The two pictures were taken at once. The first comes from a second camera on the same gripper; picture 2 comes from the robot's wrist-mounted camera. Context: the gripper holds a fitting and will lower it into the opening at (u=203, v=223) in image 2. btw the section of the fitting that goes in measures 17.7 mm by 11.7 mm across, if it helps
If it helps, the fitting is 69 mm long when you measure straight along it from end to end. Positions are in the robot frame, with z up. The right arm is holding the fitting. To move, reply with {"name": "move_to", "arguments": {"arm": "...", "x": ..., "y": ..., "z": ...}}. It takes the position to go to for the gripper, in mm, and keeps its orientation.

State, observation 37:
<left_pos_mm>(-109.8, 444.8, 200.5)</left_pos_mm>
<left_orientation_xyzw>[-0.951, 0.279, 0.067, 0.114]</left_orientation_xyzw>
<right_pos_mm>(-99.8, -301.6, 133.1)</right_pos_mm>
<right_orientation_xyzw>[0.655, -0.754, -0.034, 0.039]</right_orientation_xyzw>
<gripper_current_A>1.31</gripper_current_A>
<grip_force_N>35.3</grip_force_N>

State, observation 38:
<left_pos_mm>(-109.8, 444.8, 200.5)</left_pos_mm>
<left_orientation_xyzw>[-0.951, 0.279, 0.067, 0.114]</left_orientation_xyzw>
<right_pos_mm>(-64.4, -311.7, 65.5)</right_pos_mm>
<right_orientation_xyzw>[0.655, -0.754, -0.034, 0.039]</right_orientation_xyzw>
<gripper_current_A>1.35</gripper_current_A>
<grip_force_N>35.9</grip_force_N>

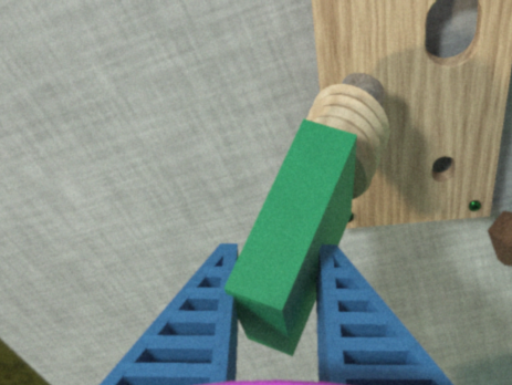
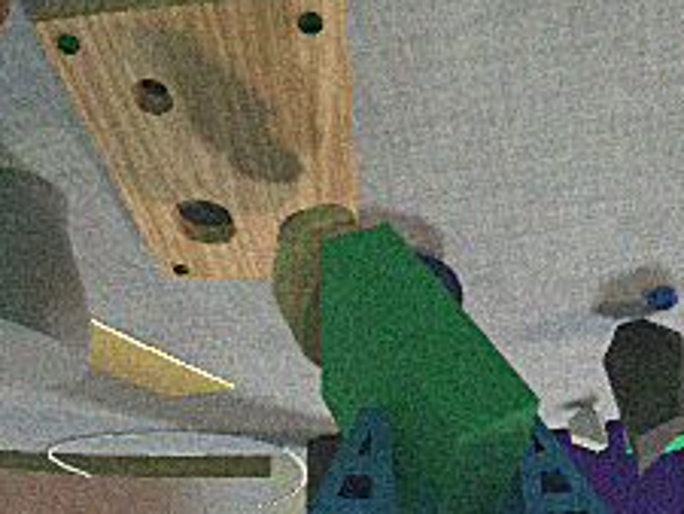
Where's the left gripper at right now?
(-109.8, 444.8, 200.5)
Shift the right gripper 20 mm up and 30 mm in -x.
{"name": "move_to", "arguments": {"arm": "right", "x": -94.4, "y": -311.7, "z": 85.5}}
